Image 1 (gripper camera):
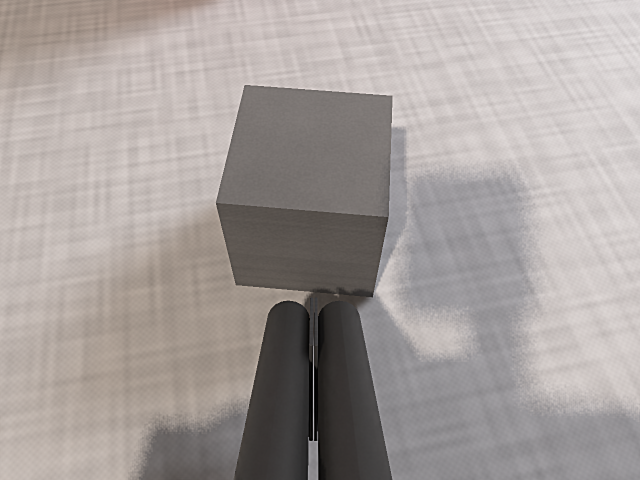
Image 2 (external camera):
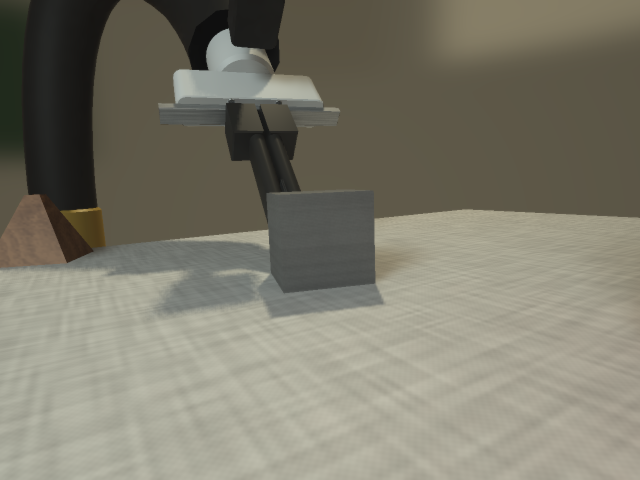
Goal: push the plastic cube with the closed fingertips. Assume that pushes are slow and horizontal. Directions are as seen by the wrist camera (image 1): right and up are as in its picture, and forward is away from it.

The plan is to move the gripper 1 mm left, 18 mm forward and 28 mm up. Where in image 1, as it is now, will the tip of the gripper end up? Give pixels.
(311, 223)

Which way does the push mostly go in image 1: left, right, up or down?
up

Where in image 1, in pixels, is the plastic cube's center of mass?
(310, 194)

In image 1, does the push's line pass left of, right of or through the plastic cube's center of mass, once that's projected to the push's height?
Through it

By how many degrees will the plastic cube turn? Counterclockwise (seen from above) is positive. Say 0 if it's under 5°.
0

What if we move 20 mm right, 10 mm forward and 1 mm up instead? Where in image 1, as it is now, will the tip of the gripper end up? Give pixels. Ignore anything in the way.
(392, 329)

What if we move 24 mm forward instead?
(314, 323)
